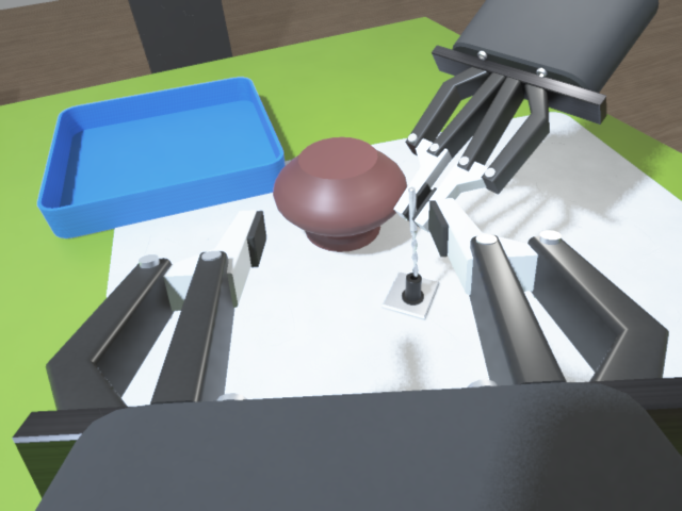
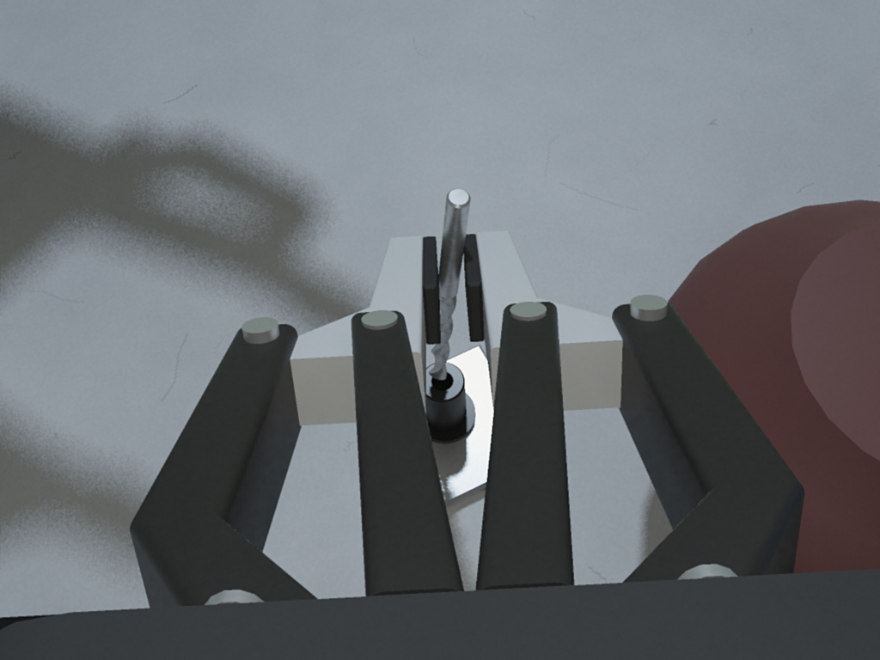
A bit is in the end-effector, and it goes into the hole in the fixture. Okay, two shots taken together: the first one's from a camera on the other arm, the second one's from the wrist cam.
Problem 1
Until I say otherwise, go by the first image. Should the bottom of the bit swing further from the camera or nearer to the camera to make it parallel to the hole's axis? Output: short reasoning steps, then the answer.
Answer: If it were straight, the bit would be seen about 45° from end-on
It's seen about 49° from end-on
Its back end leans 49 - 45 = 4° further from the camera, so its bottom points nearer to the camera
Answer: Further
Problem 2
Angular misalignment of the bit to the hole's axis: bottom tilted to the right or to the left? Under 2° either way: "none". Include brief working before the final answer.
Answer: Bottom at [415, 274]
50 mm back along its center line: [412, 199]
If it were straight, that would be at [420, 202]
The difference has a component of 8.1 px to the left
At about 2.05 px/mm, that's 8.1 / 2.05 = 4.0 mm
Its back end leans asin(4.0 / 50) = 5° that way, so its bottom points to the right
Answer: Right
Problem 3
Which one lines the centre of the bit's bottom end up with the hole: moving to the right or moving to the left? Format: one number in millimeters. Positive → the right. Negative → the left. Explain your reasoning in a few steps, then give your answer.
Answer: Bottom at [415, 274], hole at [413, 277]
Gap along the axis ≈ 2.8 mm
Pushed straight in, it lands at [415, 278]
Its miss has a component of 1.3 px to the right
Scale that way ≈ 1.79 px/mm
Offset = 1.3 / 1.79 = 0.7 mm
Answer: -0.7
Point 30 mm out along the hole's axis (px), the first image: [416, 237]
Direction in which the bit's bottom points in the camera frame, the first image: [0.12, 0.78, 0.62]
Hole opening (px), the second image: [442, 380]
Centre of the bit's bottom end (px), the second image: [437, 375]
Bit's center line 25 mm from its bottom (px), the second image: [445, 309]
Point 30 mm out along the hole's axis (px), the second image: [435, 302]
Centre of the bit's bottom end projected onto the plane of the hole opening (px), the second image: [438, 381]
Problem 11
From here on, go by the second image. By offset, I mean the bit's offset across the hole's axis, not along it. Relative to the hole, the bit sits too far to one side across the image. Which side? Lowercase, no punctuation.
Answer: left
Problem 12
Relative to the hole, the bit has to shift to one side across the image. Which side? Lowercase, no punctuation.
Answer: right
